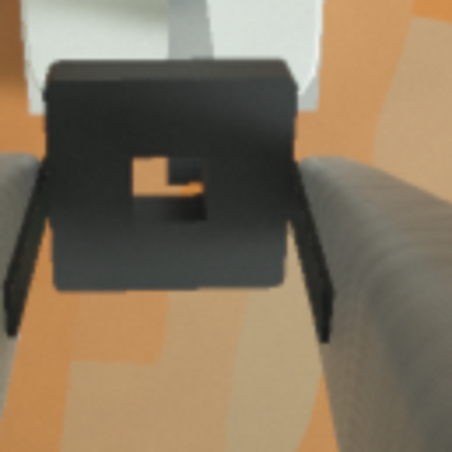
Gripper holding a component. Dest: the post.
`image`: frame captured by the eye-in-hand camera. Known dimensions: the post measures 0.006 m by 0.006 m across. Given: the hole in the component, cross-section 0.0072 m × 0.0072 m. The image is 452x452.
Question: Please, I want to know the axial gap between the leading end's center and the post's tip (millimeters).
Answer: 1
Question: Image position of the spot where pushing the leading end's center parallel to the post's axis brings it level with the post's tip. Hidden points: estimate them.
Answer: (167, 159)
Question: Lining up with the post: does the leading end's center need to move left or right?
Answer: right
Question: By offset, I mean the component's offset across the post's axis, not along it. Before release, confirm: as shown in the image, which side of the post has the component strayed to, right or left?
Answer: Left
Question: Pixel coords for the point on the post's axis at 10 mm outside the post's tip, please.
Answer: (198, 213)
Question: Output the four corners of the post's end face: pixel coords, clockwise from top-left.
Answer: (165, 134), (224, 133), (223, 184), (166, 185)
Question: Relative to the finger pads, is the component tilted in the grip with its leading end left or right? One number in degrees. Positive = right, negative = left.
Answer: -3
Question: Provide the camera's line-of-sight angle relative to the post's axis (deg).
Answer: 30
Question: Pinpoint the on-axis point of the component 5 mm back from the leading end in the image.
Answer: (170, 190)
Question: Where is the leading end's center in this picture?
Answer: (167, 164)
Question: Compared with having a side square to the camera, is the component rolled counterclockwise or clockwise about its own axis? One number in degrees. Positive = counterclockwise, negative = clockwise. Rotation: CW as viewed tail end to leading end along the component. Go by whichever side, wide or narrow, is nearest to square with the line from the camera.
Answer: -6
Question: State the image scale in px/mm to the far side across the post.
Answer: 8.4
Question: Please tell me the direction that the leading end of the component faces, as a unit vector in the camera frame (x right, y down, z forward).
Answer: [-0.04, -0.36, 0.93]
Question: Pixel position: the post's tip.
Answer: (195, 159)
